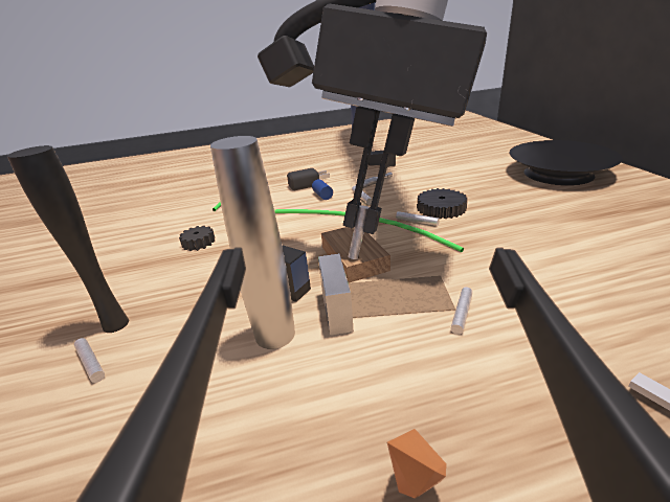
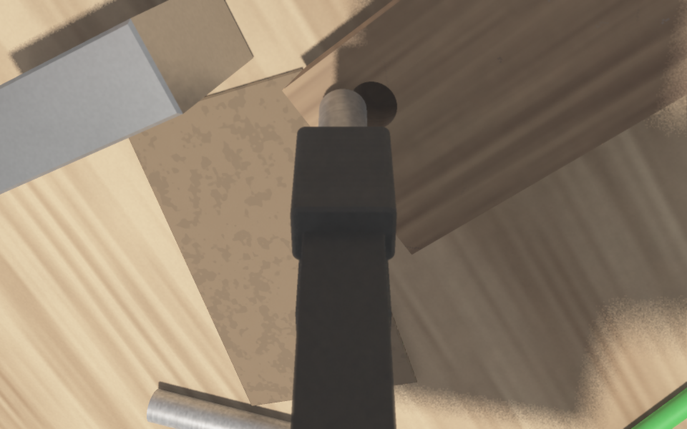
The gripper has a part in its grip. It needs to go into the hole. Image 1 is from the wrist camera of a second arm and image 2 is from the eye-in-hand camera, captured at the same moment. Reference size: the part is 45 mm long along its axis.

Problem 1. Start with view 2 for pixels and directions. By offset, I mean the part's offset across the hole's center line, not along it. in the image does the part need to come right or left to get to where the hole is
right
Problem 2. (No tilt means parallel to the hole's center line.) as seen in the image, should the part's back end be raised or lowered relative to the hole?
it should be raised.
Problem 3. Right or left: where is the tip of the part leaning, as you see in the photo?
left
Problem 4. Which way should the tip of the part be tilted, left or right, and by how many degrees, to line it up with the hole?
Right, 13 degrees
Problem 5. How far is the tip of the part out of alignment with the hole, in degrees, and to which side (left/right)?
13 degrees, left
